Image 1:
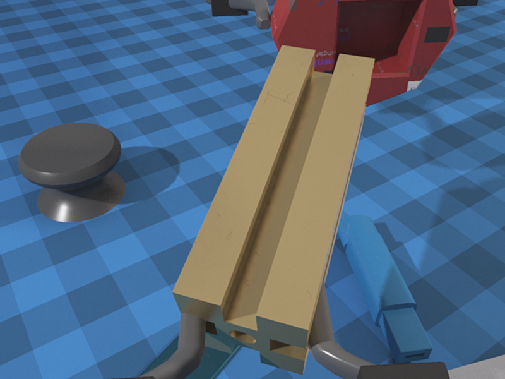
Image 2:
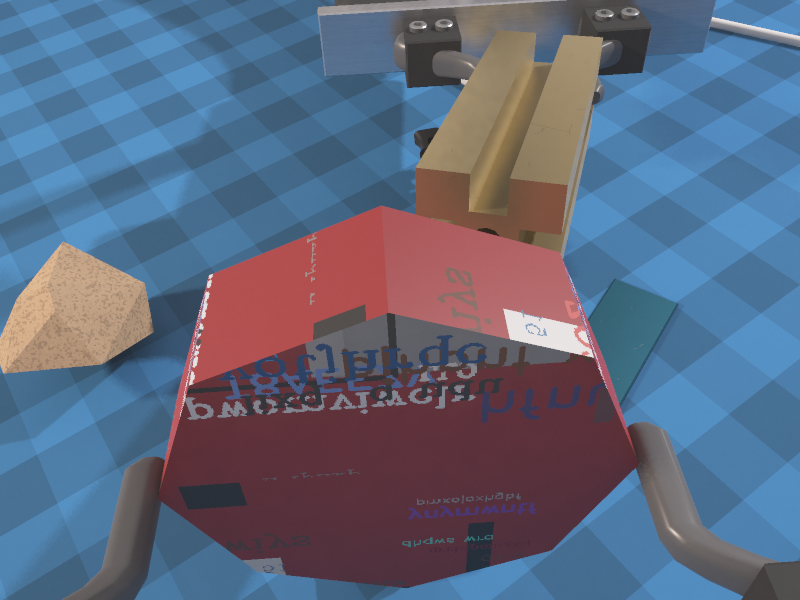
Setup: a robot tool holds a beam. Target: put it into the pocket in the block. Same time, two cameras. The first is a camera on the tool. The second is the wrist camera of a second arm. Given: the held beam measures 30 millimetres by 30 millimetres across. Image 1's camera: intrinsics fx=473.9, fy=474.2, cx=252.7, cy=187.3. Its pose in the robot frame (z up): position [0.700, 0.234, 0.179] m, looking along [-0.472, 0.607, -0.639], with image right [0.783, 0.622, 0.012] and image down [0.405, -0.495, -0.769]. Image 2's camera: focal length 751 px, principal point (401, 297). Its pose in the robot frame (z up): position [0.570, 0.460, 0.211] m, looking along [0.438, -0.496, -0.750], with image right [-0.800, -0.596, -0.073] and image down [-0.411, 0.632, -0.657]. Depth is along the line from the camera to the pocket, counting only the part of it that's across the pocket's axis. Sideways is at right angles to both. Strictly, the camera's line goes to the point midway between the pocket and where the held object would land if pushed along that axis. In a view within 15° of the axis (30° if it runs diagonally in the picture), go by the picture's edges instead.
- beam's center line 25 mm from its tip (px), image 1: (307, 139)
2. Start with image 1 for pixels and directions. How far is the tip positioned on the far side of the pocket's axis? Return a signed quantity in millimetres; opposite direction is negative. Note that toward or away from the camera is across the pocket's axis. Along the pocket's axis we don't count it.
-10.9
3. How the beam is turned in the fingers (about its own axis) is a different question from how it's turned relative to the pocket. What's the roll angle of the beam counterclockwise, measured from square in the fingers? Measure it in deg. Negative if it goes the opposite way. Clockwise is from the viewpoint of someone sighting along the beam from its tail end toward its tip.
+1
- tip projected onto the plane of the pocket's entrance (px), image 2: (513, 365)
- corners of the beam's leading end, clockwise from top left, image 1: (282, 45), (374, 58), (362, 127), (281, 113)
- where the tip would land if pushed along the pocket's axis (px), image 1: (312, 42)
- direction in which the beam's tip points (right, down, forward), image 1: [0.30, -0.76, 0.58]
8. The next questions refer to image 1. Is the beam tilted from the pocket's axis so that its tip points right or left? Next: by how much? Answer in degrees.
right, 21°
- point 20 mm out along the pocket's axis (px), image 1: (387, 67)
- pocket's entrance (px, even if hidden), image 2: (367, 378)
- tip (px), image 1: (324, 88)
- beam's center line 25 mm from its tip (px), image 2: (507, 185)
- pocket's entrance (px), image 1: (375, 41)
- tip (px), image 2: (486, 241)
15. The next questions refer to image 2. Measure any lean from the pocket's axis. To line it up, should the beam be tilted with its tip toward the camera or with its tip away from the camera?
Tilt it 10° with its tip away from the camera.
